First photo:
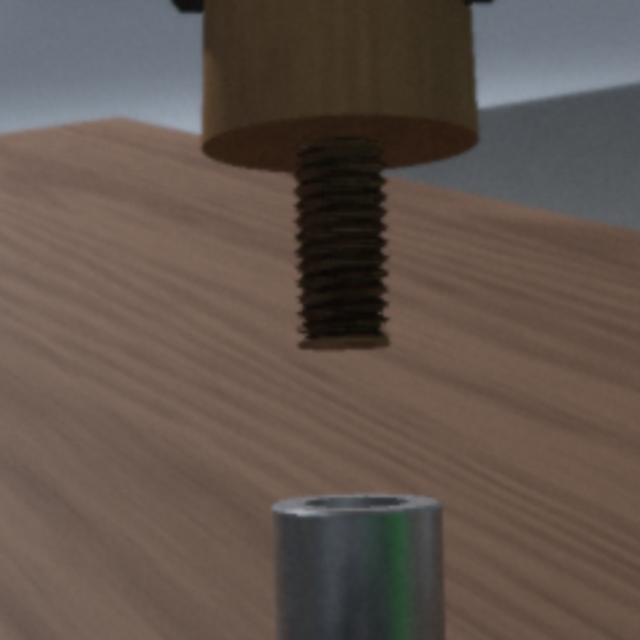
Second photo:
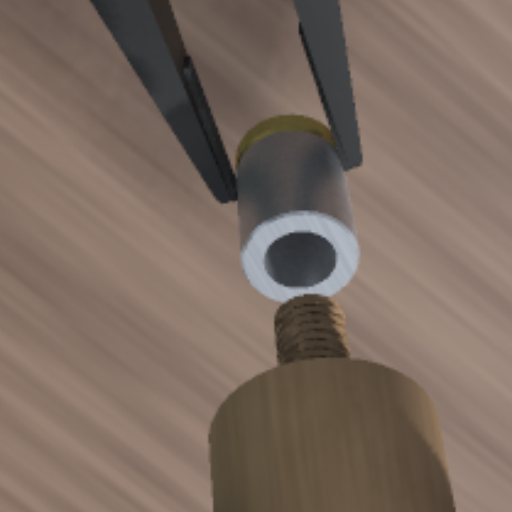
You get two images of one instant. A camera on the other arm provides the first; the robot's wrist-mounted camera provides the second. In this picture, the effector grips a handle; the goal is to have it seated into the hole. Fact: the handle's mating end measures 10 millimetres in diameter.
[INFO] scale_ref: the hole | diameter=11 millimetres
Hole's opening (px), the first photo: (356, 502)
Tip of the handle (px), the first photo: (343, 347)
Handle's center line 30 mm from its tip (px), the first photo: (337, 61)
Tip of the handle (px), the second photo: (308, 317)
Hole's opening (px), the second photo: (300, 260)
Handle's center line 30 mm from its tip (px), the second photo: (331, 497)
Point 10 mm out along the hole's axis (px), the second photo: (305, 304)
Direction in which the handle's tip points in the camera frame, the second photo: [-0.02, -0.61, 0.79]
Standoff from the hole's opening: 16.3 mm
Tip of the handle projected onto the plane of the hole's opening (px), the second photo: (300, 244)
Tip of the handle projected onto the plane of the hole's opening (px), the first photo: (348, 505)

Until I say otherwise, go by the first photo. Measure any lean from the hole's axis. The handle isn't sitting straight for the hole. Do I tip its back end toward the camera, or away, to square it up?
Toward

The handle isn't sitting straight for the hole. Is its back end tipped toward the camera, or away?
Away

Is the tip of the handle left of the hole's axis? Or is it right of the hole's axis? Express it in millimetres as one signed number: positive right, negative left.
-0.9

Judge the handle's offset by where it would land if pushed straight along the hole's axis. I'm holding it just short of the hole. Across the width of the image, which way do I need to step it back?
To the right.

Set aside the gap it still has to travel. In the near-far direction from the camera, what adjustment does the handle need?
Move it farther from the camera.

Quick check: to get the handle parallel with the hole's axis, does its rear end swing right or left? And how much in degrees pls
0 degrees
